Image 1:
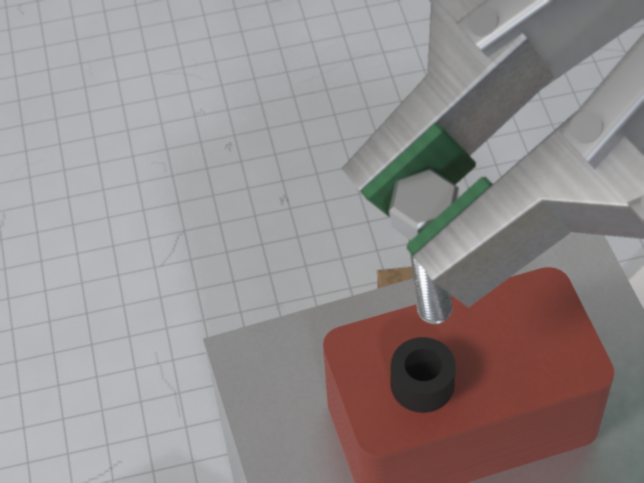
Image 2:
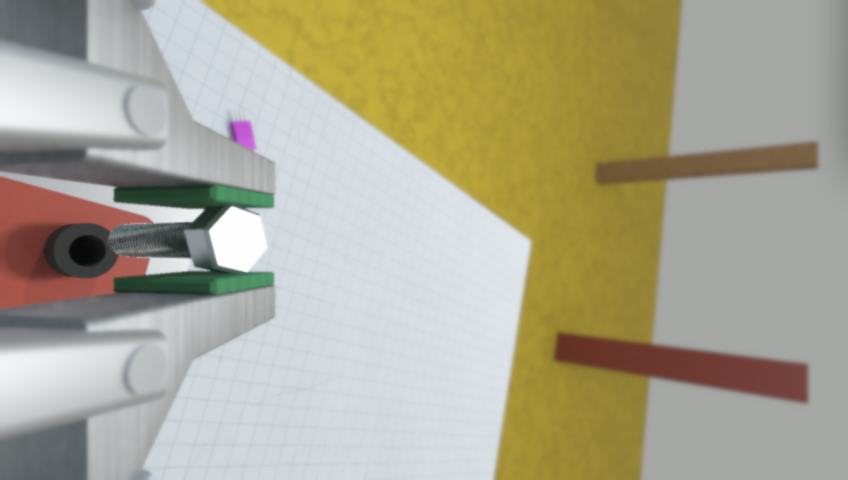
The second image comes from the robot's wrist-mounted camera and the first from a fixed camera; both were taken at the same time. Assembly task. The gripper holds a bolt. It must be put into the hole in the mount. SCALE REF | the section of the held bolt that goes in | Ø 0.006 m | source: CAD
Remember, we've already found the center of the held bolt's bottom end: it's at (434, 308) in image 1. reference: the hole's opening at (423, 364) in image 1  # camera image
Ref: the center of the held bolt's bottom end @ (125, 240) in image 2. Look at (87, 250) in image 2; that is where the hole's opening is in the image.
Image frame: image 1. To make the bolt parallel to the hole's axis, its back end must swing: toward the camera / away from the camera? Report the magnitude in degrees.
Away, 3 degrees
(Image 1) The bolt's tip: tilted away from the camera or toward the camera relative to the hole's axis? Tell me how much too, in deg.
Away, 3 degrees
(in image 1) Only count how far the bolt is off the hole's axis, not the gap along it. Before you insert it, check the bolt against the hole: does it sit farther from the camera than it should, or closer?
Closer
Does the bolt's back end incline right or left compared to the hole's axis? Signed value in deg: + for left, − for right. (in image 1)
4
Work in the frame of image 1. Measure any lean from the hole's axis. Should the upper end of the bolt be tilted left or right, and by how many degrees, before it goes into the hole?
Right, 4 degrees
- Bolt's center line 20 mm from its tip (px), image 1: (428, 245)
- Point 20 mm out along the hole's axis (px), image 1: (425, 305)
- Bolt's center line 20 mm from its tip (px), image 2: (186, 240)
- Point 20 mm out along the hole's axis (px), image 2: (124, 252)
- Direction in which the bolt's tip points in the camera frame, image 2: [-0.83, 0.00, 0.56]
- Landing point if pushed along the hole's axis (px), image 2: (86, 240)
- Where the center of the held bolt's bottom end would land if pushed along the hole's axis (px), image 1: (431, 372)
